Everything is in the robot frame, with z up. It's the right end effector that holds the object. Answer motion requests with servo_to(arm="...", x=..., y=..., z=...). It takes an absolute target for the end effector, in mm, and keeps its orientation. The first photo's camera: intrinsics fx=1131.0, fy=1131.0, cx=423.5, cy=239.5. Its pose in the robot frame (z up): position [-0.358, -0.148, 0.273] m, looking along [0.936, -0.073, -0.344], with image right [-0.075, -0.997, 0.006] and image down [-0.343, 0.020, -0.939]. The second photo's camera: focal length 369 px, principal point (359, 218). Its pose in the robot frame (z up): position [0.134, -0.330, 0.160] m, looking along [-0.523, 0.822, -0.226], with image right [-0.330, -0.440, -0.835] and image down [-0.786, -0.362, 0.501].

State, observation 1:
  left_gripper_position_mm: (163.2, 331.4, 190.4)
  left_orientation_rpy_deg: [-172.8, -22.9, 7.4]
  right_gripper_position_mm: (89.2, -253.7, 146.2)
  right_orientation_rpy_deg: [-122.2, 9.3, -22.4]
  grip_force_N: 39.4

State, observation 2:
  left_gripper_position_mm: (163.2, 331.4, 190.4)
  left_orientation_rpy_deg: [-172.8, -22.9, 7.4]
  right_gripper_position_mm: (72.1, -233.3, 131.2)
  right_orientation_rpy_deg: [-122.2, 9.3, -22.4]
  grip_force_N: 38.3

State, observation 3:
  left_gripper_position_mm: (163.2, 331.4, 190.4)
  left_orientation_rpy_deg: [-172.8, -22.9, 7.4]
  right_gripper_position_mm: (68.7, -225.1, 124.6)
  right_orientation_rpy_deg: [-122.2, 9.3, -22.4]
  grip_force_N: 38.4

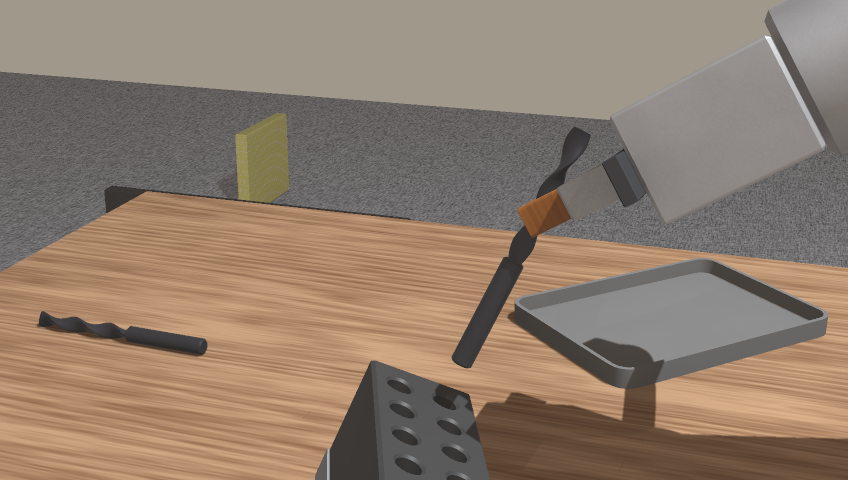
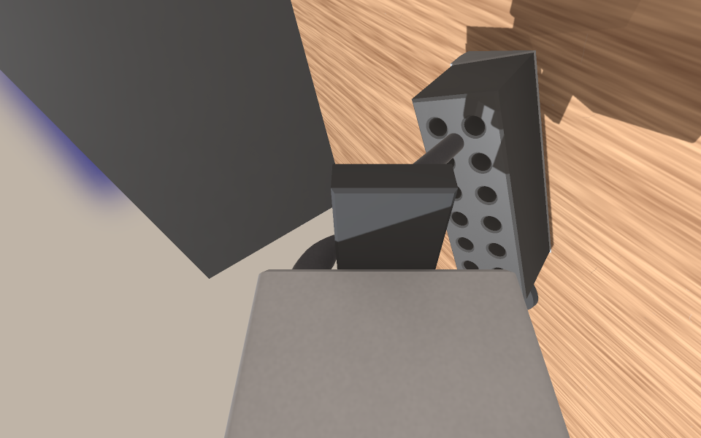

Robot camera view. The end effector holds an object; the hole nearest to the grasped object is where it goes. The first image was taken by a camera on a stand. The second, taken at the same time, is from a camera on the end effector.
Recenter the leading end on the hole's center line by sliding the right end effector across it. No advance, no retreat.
servo_to(arm="right", x=67.5, y=-225.9, z=124.2)
